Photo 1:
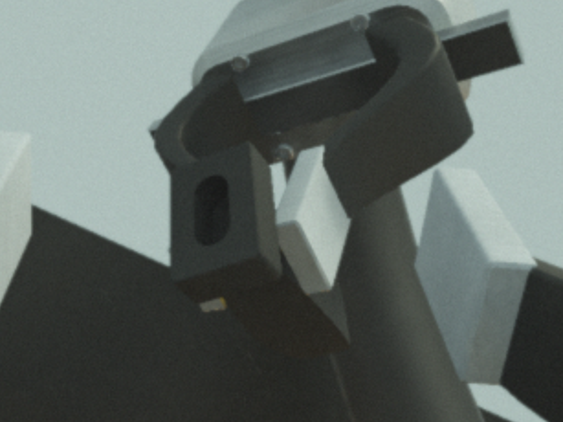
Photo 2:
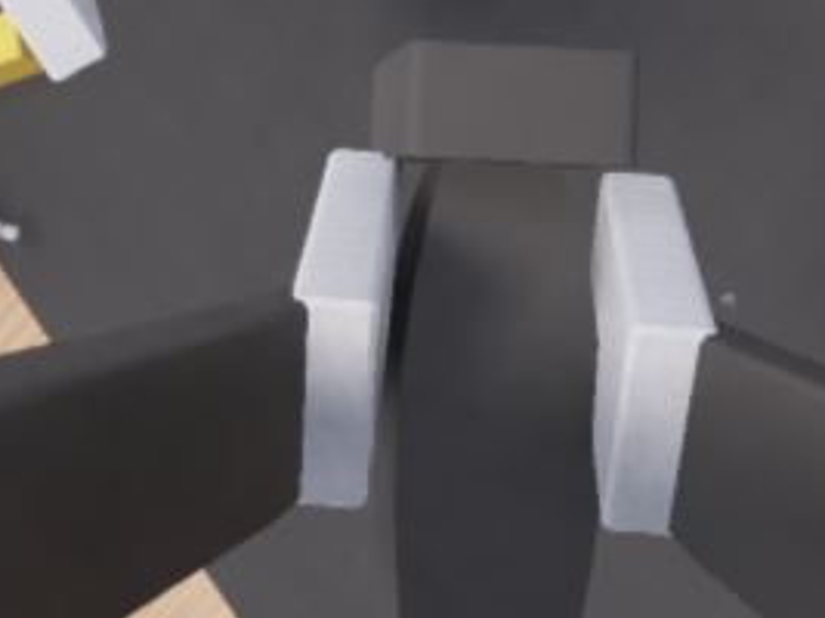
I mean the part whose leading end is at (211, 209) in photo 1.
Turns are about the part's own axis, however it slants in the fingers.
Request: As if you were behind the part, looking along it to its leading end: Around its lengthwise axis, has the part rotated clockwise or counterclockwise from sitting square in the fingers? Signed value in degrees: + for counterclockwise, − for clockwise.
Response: -8
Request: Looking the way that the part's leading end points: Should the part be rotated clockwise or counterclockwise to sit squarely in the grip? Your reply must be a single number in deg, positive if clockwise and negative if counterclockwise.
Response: -8
